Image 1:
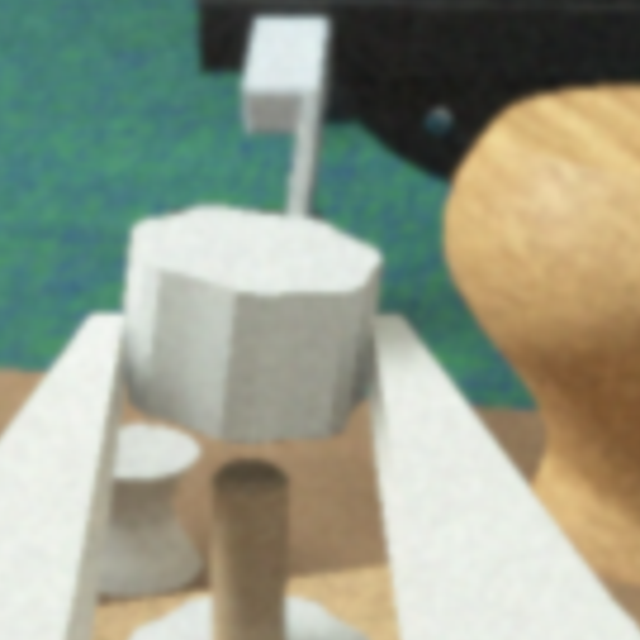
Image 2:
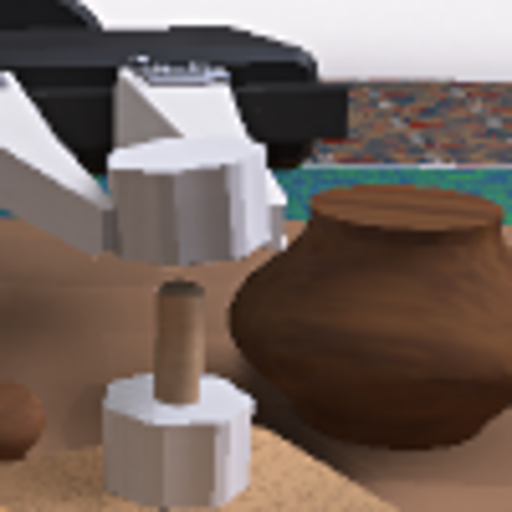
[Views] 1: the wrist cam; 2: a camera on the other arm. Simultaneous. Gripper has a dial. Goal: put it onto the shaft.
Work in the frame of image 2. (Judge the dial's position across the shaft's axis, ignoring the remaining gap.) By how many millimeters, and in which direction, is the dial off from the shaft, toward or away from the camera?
2 mm toward the camera
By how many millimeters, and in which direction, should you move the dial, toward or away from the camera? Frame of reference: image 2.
2 mm away from the camera
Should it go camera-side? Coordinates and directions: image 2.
No.
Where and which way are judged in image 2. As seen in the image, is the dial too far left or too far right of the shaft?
Too far right
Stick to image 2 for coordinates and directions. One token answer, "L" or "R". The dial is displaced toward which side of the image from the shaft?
R
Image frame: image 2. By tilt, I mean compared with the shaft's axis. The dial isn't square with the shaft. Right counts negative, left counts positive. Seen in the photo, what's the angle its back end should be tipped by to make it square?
-6°
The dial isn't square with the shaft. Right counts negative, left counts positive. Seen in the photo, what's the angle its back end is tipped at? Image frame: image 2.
6°
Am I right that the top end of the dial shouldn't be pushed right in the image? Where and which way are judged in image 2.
No
